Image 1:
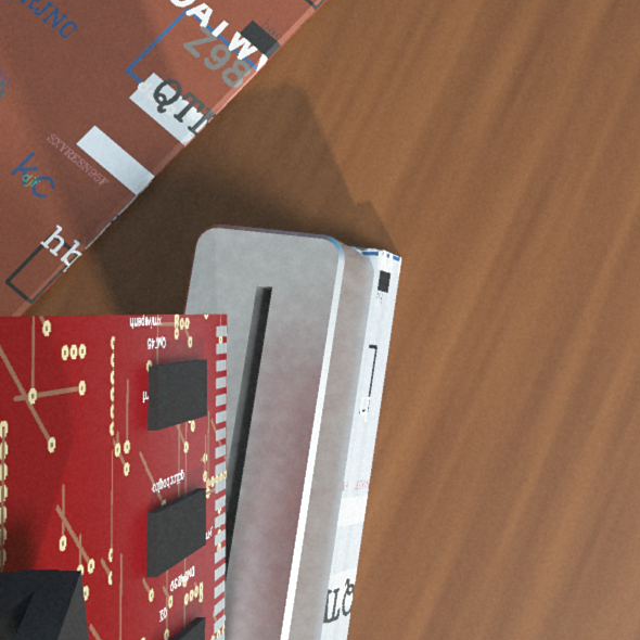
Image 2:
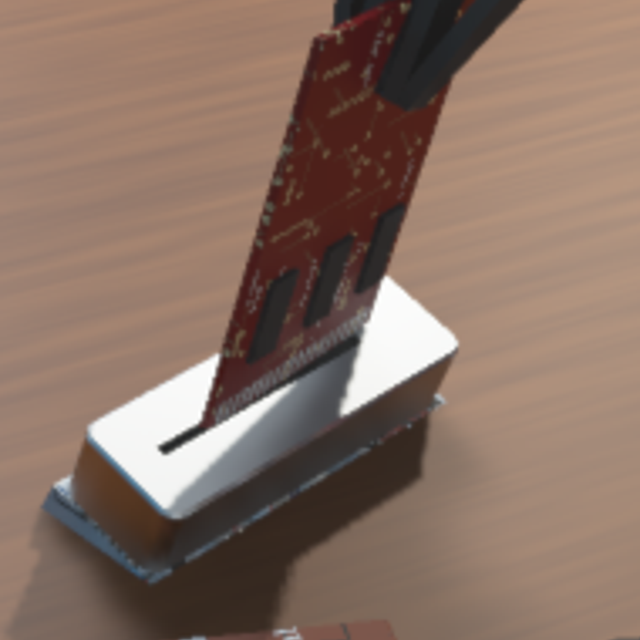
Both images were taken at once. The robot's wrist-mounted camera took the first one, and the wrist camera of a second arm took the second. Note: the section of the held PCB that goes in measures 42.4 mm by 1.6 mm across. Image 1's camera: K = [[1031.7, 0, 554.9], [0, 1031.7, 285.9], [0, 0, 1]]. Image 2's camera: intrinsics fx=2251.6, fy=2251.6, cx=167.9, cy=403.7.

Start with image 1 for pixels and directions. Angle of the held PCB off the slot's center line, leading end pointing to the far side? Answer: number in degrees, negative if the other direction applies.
6

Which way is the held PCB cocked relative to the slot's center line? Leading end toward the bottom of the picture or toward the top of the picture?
Up

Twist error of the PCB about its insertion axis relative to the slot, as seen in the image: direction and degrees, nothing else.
counterclockwise 7°

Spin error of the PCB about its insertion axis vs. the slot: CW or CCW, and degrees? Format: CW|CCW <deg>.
CCW 7

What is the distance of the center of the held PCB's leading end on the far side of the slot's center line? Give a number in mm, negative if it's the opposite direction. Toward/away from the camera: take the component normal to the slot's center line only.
1

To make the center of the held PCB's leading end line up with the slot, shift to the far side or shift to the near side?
Near side
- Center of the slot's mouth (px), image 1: (236, 459)
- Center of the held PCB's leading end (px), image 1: (219, 492)
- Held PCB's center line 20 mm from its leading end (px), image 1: (154, 528)
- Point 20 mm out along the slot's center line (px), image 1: (154, 464)
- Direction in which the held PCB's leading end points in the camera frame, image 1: [0.00, 0.02, 1.00]
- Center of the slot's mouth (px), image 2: (263, 392)
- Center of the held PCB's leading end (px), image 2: (287, 371)
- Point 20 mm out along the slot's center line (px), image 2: (301, 298)
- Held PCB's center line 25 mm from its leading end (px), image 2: (332, 232)
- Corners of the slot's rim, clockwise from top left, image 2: (155, 447), (354, 333), (363, 342), (164, 456)
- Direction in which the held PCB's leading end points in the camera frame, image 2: [-0.22, 0.77, 0.60]
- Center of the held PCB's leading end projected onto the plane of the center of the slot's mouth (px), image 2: (282, 383)
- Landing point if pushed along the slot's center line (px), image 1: (229, 491)

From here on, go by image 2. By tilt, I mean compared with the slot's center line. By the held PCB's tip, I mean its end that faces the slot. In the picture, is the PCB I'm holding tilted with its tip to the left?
No

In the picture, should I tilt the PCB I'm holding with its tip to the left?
Yes
